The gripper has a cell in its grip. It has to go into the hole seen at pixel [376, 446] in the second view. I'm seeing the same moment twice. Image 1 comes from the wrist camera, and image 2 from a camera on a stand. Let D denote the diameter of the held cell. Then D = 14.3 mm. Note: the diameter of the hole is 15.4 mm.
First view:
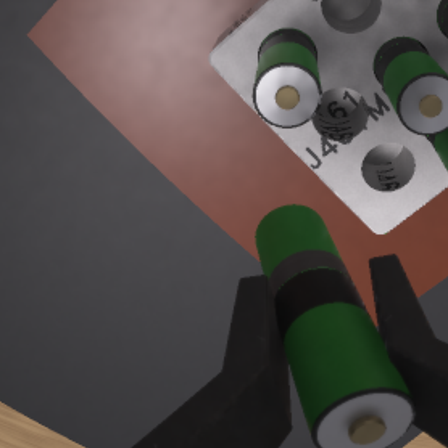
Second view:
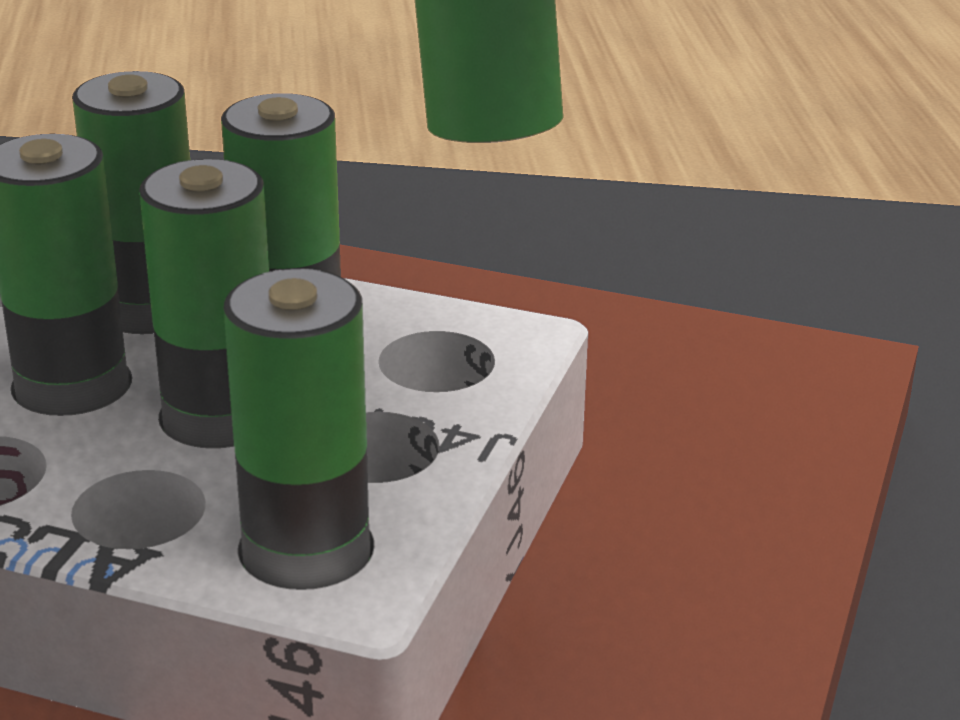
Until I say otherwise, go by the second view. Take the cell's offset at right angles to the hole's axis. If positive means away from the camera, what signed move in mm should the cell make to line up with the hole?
+8 mm

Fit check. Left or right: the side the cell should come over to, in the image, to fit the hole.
Left

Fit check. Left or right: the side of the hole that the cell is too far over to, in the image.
Right

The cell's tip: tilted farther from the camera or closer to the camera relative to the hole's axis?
closer

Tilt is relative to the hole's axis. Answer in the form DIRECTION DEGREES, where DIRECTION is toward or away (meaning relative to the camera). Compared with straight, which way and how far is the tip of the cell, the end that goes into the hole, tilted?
toward 8

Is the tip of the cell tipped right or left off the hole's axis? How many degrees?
5° right
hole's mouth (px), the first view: x=340, y=114
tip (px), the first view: x=290, y=235
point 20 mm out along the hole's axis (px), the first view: x=347, y=144
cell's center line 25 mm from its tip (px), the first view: x=319, y=312
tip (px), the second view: x=495, y=124
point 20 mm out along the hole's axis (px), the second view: x=373, y=304
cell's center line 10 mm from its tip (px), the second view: x=487, y=30
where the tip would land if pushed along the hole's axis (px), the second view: x=490, y=485
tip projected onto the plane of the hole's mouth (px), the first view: x=288, y=143
